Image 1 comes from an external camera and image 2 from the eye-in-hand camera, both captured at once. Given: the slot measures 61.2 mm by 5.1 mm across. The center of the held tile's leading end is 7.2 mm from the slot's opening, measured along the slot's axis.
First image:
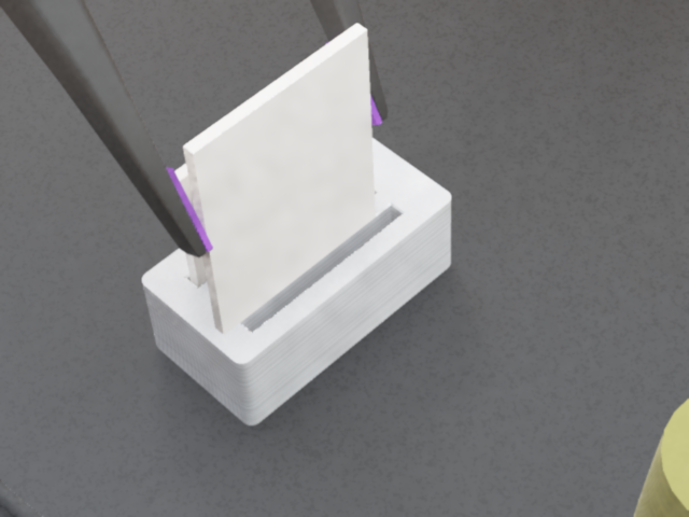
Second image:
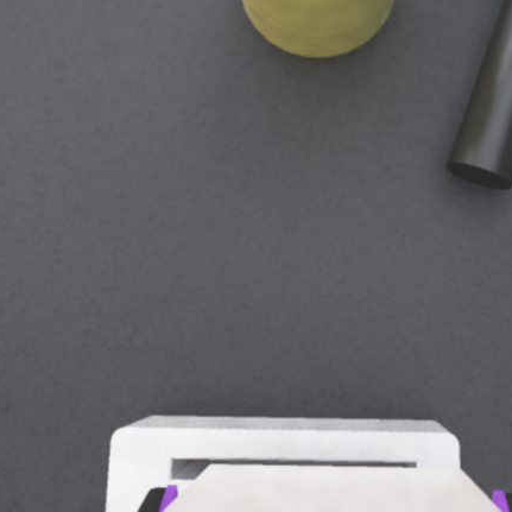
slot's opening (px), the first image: (323,265)
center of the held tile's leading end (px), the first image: (297,271)
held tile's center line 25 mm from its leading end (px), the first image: (291,214)
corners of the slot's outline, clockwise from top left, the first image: (239,321), (390,203), (402,212), (252,331)
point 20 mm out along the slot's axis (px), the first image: (319,221)
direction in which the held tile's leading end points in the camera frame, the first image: [0.05, 0.63, 0.78]
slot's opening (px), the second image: (293,471)
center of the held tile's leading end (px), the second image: (335,474)
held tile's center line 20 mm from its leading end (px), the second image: (335,490)
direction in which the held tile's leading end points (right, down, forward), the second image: [0.01, 0.23, 0.97]
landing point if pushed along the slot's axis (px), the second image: (335,469)
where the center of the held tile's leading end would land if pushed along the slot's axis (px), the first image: (299,286)
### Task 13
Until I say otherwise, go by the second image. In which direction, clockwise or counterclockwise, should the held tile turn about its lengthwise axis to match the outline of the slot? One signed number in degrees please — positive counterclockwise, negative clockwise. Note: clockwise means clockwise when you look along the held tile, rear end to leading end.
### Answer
0
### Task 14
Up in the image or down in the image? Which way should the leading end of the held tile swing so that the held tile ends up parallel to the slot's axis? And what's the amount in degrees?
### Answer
0 deg
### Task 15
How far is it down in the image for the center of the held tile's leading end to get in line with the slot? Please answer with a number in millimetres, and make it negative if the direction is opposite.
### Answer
0
